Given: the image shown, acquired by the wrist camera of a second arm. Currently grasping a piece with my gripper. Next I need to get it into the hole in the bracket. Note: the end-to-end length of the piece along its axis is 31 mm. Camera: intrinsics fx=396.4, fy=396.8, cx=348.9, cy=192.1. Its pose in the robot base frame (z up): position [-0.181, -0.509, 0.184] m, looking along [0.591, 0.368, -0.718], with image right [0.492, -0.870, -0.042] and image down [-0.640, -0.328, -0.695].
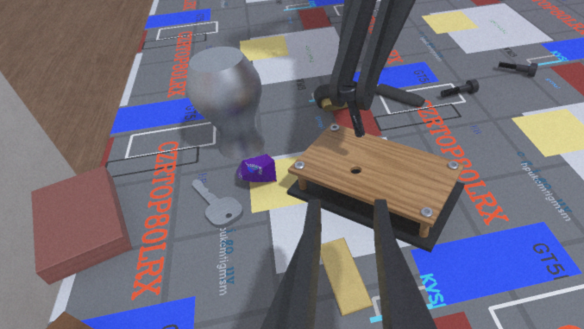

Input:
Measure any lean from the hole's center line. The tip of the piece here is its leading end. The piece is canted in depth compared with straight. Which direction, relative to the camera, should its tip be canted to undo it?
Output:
Away from the camera
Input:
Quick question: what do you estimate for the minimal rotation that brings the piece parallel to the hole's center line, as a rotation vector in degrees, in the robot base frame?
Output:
[11, 2, 0]
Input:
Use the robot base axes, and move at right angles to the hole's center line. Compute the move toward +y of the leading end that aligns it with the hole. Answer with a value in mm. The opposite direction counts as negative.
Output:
-0.7
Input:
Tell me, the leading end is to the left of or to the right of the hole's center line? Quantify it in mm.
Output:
right, 3.4 mm
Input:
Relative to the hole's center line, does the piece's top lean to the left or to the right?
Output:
left
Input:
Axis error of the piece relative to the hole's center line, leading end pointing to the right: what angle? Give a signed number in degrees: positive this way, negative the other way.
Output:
+11
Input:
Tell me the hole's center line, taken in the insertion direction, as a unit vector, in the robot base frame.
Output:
[0.00, 0.00, -1.00]
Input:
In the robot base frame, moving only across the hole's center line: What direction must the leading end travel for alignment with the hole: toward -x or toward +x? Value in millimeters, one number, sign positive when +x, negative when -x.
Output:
-8.0
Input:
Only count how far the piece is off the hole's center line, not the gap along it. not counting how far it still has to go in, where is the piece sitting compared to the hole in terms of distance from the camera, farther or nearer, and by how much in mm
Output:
farther, 7.3 mm
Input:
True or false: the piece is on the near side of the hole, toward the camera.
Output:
False
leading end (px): (360, 134)
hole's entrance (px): (355, 169)
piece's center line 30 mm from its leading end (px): (348, 88)
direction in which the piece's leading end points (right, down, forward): [0.22, 0.73, 0.65]
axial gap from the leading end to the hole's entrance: 20.5 mm
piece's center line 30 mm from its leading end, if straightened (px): (359, 89)
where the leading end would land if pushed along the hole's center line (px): (361, 161)
